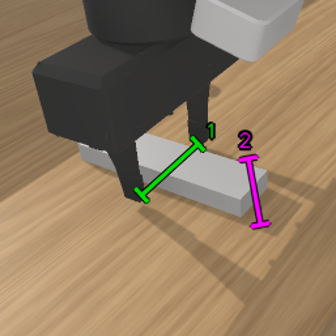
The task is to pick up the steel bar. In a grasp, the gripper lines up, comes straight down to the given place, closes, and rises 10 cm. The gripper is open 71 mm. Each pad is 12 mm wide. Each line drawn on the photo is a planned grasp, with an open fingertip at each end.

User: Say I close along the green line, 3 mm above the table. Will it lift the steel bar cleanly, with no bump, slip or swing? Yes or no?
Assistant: Yes
